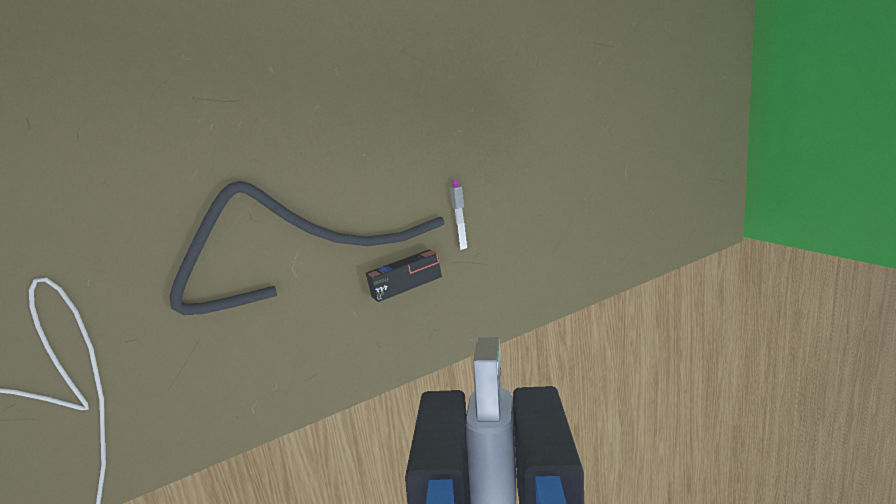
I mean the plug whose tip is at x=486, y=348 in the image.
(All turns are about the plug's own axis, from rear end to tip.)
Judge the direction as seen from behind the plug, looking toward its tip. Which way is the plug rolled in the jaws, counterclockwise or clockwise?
Counterclockwise

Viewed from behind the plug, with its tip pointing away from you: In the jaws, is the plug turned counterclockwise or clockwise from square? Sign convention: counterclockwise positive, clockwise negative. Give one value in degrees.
4

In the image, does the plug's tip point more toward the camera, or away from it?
Toward
